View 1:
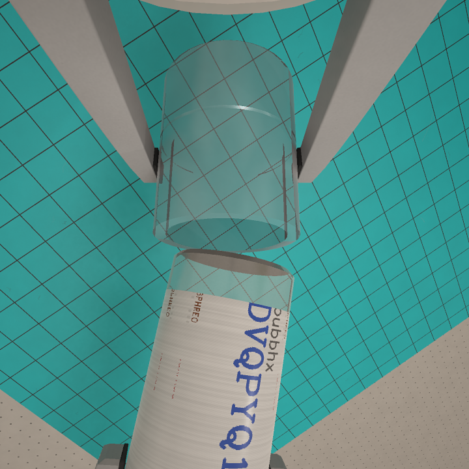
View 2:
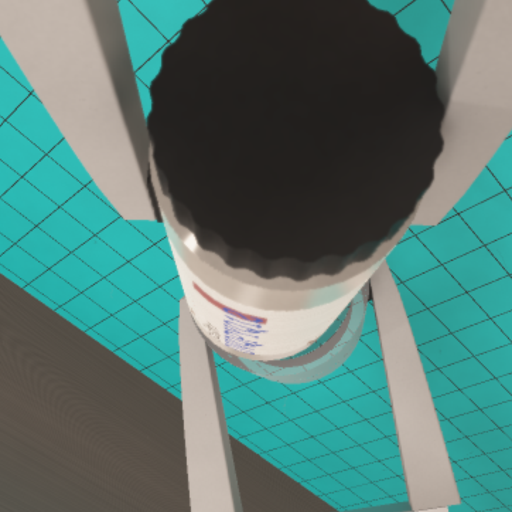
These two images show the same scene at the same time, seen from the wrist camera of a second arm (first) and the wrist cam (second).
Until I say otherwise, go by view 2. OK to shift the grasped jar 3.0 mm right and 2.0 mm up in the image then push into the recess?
Not yet. Tilt the grasped jar's back end 9.4° left and 2.9° down in the image, pivoting on its leading end. Then make that move, and slide it straight in.
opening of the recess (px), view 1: (226, 237)
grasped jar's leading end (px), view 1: (234, 263)
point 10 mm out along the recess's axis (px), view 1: (226, 261)
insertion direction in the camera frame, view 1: [0.01, -0.96, 0.27]
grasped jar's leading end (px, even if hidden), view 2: (263, 284)
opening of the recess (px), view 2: (276, 283)
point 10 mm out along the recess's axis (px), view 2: (273, 278)
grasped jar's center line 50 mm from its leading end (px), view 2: (272, 236)
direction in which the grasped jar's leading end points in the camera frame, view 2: [-0.05, 0.14, 0.99]
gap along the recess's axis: 11.3 mm
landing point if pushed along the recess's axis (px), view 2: (267, 290)
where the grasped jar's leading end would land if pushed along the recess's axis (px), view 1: (234, 236)
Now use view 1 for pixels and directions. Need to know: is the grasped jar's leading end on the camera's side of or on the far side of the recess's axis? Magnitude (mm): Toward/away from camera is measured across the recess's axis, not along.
camera's side, 1.5 mm
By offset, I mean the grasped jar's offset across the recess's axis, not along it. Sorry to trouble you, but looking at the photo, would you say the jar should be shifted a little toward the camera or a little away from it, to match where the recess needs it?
away
